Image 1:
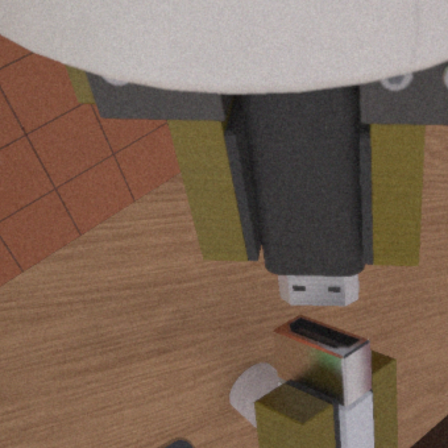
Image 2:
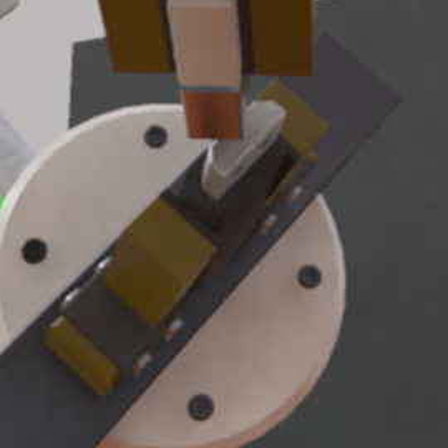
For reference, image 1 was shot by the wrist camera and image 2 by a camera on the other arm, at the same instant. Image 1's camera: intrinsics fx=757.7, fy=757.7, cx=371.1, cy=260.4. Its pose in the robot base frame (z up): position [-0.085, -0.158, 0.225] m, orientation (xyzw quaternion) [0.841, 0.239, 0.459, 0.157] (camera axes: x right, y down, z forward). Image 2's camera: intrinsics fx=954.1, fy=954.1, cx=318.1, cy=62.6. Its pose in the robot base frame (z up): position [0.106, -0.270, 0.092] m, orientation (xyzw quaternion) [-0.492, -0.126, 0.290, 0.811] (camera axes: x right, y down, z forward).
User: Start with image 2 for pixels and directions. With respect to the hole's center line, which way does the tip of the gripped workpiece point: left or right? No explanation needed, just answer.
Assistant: right
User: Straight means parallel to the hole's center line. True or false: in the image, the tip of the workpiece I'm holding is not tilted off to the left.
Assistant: True
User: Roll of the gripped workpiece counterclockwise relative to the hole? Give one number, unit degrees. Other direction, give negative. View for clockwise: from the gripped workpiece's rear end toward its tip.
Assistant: 35
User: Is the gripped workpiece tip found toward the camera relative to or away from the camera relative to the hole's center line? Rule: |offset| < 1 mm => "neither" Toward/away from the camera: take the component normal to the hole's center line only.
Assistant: toward
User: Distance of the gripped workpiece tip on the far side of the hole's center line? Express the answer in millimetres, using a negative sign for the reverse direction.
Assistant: -3.2
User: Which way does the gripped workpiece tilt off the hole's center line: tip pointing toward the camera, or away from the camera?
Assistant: toward
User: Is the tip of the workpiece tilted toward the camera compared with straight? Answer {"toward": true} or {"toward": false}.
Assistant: {"toward": true}
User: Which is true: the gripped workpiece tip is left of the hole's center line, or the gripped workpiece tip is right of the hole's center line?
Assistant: right
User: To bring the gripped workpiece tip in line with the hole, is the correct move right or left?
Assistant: left
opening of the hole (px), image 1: x=320, y=334
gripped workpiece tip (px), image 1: x=319, y=297
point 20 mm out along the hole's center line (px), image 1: x=313, y=229
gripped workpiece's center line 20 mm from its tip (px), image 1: x=312, y=208
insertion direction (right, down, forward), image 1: [0.03, 0.91, 0.41]
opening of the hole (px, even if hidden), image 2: x=221, y=94
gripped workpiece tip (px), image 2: x=244, y=132
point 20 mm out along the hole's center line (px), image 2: x=230, y=179
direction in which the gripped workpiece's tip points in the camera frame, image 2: [0.21, -0.52, -0.83]
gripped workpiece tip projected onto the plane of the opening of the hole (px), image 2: x=242, y=109
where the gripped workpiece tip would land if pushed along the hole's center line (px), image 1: x=321, y=322
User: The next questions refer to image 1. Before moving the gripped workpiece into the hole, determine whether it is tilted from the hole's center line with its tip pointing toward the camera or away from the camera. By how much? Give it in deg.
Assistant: 17 degrees away
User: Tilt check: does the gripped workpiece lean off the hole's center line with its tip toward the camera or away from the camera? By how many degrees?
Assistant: 17 degrees away
